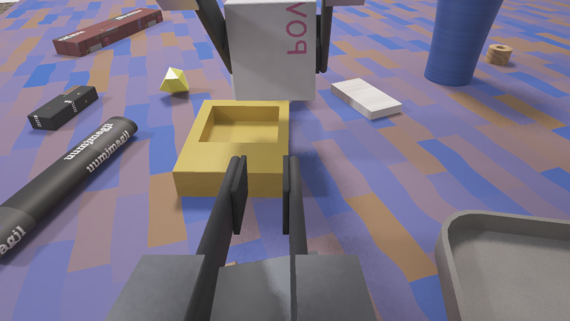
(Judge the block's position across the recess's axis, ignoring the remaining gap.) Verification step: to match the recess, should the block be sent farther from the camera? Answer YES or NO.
YES
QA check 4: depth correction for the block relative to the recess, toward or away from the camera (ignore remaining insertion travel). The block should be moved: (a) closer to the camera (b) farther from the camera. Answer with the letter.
b
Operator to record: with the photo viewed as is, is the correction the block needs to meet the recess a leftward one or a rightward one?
Leftward
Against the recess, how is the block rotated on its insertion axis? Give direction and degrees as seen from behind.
Clockwise 3.0°
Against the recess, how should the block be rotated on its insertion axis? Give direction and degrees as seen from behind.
Anticlockwise 3.0°
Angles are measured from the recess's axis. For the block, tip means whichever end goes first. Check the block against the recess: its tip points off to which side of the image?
Right
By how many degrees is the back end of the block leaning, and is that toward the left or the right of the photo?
2.4°, toward the left.
